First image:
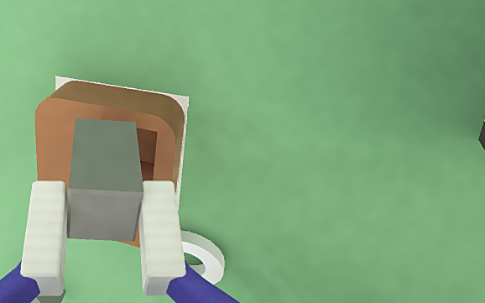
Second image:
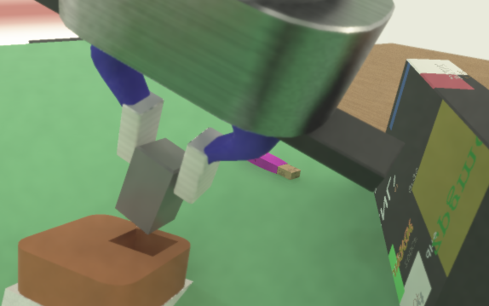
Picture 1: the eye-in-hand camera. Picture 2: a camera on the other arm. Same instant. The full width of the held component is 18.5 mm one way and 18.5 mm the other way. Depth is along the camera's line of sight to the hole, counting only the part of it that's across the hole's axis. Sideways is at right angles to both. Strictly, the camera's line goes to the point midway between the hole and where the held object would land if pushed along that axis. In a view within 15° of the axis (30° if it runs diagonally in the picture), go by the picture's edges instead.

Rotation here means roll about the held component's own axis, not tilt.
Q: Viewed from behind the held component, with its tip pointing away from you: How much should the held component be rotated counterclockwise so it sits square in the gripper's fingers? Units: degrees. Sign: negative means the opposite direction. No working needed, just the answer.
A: 4
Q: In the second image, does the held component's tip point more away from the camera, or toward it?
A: Away
